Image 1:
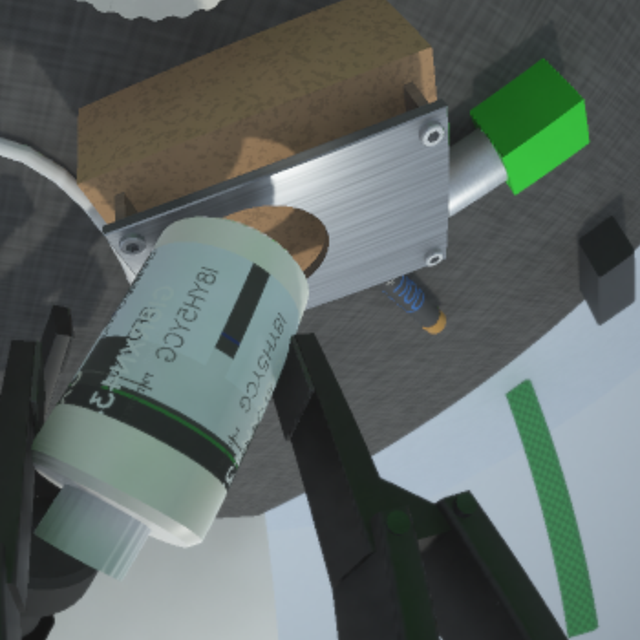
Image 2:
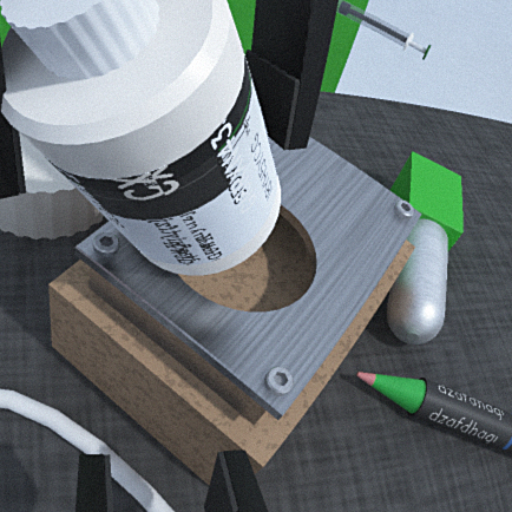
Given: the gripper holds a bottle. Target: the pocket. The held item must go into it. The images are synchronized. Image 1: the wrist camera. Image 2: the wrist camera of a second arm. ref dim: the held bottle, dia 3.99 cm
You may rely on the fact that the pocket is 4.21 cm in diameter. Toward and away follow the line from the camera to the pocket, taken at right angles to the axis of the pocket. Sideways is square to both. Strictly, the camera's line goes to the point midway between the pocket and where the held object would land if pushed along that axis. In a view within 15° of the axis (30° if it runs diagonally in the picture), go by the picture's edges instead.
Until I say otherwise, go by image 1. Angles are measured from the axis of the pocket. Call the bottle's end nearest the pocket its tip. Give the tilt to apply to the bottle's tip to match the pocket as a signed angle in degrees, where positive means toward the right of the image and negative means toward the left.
-31°
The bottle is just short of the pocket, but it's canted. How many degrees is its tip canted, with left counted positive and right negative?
-31°
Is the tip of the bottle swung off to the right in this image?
Yes.
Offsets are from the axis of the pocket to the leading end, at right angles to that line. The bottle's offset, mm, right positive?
-6 mm
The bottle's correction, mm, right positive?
6 mm
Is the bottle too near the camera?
Yes
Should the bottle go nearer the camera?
No
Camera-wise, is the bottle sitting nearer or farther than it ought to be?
nearer
